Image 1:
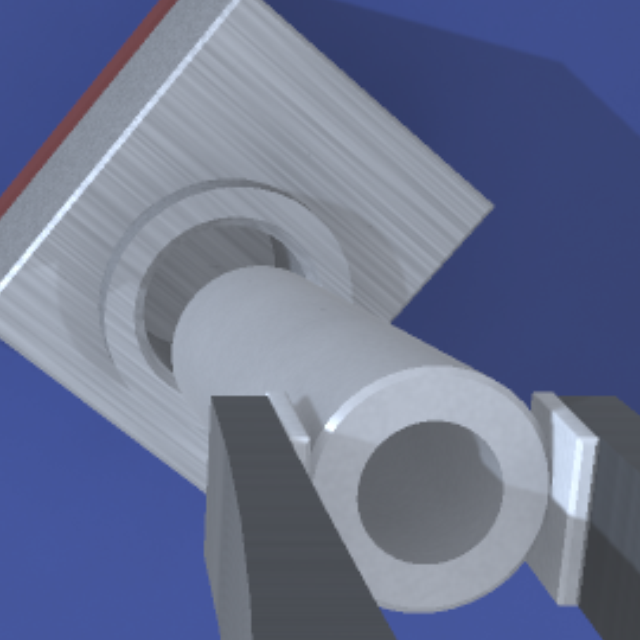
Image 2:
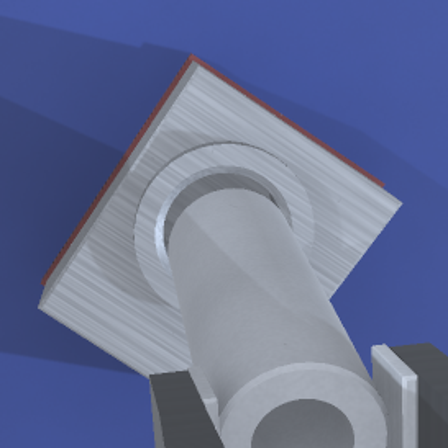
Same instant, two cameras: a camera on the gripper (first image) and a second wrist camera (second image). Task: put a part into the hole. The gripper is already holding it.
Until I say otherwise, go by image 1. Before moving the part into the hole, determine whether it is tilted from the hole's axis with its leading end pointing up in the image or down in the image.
down
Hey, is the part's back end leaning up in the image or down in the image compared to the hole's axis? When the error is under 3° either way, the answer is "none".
up
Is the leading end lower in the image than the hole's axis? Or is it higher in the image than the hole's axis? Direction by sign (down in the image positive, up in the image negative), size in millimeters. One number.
1
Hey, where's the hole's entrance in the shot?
(229, 311)
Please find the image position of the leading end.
(257, 351)
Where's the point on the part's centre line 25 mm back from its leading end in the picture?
(295, 383)
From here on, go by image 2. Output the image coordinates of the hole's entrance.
(223, 234)
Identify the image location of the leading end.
(229, 247)
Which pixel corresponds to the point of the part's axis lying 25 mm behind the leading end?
(245, 292)
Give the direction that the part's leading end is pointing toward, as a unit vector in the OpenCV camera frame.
[0.04, -0.45, 0.89]
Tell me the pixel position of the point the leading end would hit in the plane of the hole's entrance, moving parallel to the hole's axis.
(223, 231)
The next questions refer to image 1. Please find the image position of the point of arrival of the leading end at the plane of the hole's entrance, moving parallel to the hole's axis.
(229, 315)
